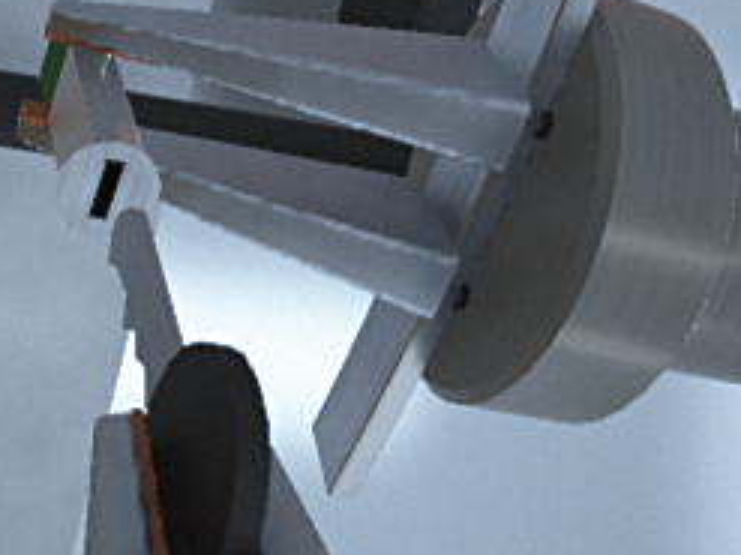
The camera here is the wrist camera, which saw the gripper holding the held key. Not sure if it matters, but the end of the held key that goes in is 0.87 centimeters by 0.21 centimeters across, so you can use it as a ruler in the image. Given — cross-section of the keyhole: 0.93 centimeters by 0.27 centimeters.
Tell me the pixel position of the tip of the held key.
x=122, y=224
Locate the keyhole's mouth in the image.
x=106, y=189
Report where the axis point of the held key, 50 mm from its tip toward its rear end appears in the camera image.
x=199, y=523
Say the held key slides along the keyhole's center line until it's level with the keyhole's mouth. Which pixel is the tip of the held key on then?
x=105, y=161
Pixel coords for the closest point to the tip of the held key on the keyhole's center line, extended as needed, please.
x=122, y=254
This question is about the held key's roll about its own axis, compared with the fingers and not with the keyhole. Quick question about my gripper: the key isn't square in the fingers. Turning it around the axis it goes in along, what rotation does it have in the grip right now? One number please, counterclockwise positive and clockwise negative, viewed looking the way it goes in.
-21.3°
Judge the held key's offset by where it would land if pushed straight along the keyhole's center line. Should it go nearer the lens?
No
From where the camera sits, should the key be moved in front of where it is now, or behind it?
behind
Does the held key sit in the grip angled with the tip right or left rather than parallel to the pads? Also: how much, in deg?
Left, 1.9 degrees
